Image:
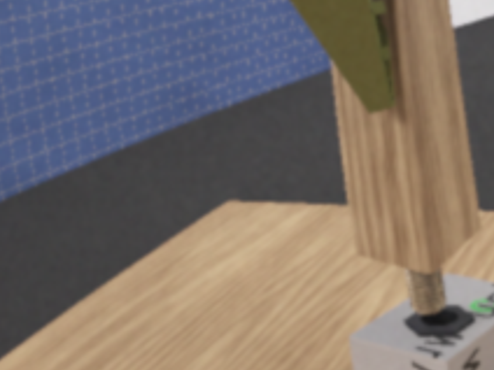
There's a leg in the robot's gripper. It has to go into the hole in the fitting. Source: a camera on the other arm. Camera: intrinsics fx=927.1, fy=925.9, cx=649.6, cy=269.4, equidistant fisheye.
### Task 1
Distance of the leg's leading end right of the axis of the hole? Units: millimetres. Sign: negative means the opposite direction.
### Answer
-3
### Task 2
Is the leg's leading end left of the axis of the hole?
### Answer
yes
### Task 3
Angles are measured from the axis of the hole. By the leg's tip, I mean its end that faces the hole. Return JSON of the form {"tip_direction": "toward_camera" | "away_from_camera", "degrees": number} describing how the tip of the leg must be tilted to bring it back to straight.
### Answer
{"tip_direction": "toward_camera", "degrees": 11}
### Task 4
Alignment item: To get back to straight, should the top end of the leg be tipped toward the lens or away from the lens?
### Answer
The top end should be tipped 11° away from the lens.
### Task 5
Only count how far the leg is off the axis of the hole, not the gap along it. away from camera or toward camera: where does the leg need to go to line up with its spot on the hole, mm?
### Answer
away from camera, 3 mm
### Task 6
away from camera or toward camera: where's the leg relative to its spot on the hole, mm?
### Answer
toward camera, 3 mm
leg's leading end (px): (428, 304)
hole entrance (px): (439, 317)
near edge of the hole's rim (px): (440, 326)
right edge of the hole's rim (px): (458, 316)
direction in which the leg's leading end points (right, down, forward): [0.00, 0.83, 0.56]
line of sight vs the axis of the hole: 65°
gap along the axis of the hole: 5 mm
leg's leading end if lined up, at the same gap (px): (437, 299)
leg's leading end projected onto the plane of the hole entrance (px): (430, 322)
